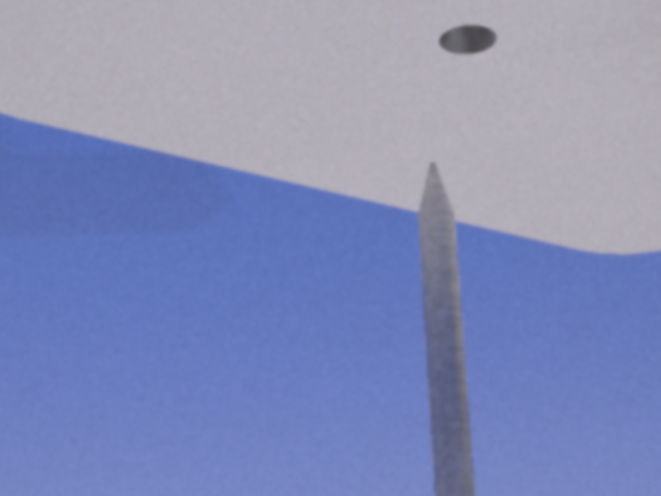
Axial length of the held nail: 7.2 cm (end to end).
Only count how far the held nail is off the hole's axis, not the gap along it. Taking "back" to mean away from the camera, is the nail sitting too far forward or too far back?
too far back
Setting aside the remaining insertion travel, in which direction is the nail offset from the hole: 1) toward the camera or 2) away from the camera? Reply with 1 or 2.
2
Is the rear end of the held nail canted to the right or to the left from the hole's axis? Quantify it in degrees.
0°
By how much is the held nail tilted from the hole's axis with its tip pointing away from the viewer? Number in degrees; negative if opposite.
-4
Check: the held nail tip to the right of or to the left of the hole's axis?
left
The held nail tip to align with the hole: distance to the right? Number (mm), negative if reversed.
3.7
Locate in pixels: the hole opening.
[467, 39]
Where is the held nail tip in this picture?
[432, 162]
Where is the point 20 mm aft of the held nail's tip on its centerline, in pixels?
[449, 417]
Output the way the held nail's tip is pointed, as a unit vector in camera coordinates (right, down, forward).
[-0.05, -0.87, 0.49]
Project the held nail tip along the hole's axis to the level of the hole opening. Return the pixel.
[426, 70]
